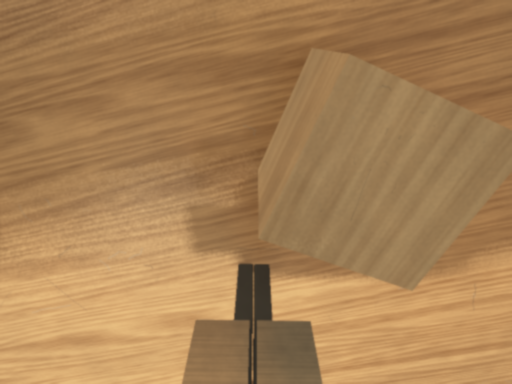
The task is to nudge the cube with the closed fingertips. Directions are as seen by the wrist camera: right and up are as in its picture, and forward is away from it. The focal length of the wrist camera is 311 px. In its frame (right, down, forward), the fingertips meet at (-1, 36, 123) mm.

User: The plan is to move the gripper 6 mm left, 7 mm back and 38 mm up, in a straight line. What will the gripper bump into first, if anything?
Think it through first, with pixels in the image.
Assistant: Path of the gripper's tip: (253, 282) to (237, 187)
Height above the table: 15 mm to 6 mm
After 27 mm, a finger hits the cube at (302, 253).
Answer: The cube
